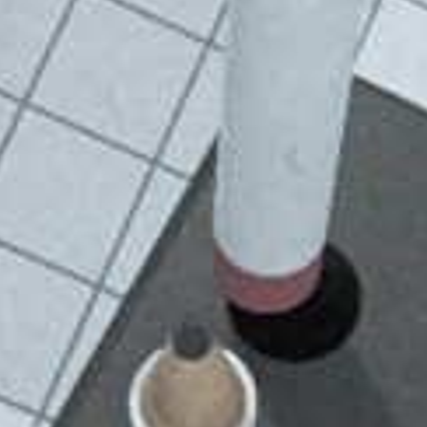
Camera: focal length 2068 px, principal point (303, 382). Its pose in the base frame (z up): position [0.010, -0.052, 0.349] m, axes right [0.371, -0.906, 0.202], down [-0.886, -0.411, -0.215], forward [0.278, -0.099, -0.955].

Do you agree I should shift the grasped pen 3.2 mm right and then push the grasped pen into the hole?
Not yet. Swing the grasped pen's rear end 8° closer to the camera, pivoting on its leading end. Then make that move, and guide it straight in.

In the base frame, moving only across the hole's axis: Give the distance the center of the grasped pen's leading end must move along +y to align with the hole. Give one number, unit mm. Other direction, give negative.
-3.3

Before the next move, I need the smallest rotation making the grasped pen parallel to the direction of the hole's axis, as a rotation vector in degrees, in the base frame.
[2, -7, 1]

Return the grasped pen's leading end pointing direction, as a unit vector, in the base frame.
[-0.13, -0.19, -0.97]
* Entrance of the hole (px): (294, 297)
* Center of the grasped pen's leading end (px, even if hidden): (265, 268)
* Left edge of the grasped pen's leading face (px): (222, 263)
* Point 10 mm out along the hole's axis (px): (298, 264)
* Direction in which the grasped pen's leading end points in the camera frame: [-0.07, 0.40, 0.91]
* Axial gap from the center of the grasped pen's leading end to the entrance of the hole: 4.7 mm
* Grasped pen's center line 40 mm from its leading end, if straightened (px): (279, 100)
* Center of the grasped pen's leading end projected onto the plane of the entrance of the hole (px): (263, 283)
